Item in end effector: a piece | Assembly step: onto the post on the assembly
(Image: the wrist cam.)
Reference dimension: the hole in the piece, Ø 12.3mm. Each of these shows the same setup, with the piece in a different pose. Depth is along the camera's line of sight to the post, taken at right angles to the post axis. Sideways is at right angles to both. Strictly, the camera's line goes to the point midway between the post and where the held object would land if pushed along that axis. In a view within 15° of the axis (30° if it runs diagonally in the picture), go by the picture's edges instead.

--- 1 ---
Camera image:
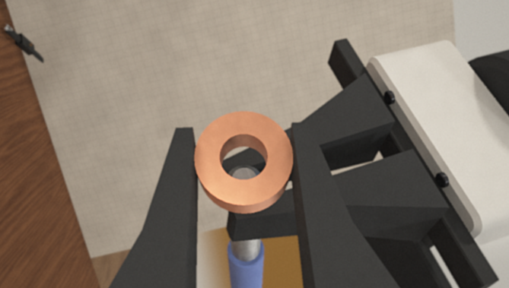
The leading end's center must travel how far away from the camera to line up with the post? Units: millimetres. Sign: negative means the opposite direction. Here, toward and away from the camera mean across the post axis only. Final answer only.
4
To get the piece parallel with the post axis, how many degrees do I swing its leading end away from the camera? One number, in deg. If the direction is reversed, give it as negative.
-11
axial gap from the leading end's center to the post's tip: 14 mm

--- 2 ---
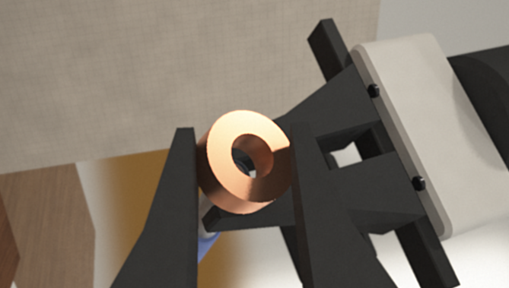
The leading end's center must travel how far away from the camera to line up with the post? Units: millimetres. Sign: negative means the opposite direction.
0
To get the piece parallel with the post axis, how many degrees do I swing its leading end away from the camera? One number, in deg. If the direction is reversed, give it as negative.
10
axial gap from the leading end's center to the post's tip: 5 mm

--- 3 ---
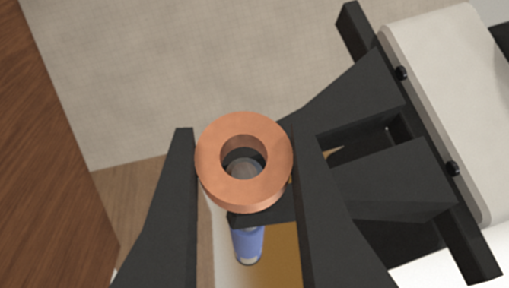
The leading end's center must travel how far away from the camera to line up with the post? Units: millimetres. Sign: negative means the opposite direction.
0
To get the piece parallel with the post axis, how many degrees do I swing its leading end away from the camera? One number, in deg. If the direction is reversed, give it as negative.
0
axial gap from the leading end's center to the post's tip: 6 mm

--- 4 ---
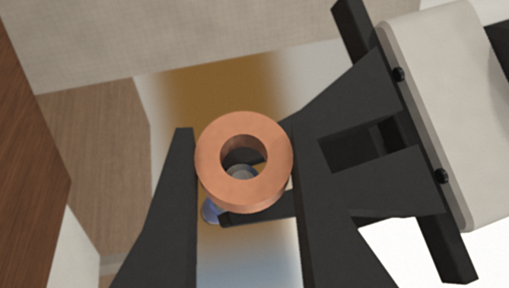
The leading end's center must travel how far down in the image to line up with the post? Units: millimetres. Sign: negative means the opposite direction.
4
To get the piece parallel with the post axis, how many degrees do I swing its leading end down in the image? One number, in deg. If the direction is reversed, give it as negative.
-9
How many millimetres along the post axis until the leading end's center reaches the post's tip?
Can't tell exactly when looking along the axis: probably 0 to 10 mm. A look from the side would settle it.

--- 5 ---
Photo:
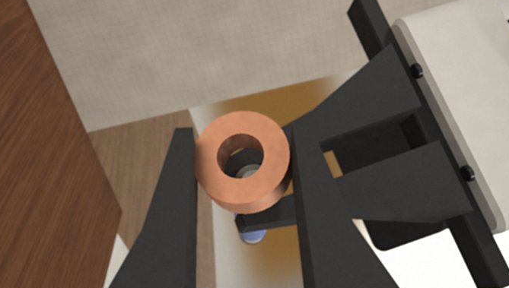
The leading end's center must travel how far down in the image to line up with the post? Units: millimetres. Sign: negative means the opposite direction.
3
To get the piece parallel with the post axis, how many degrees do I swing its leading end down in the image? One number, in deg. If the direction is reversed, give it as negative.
-8
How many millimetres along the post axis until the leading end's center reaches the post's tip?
Can't tell exactly when looking along the axis: probably 0 to 9 mm. A look from the side would settle it.
